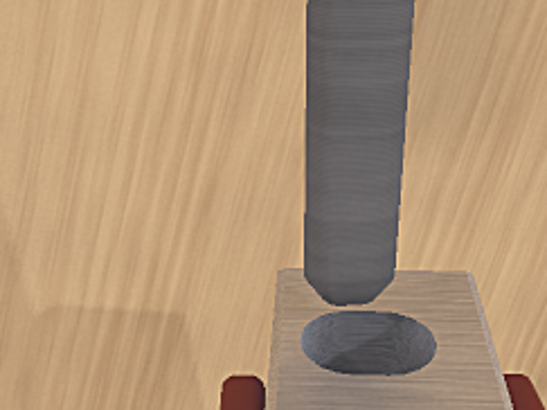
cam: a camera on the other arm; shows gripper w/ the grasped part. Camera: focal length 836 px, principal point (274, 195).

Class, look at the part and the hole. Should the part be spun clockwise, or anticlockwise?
clockwise
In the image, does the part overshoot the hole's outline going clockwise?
No.
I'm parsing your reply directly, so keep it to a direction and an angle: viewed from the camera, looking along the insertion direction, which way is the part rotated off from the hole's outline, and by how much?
counterclockwise 8°
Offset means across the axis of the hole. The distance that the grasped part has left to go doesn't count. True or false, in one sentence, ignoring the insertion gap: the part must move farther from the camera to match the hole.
False, it must not move farther from the camera.
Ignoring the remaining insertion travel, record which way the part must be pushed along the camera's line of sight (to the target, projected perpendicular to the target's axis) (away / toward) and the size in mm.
Toward, 3.1 mm
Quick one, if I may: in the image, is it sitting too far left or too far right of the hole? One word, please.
left
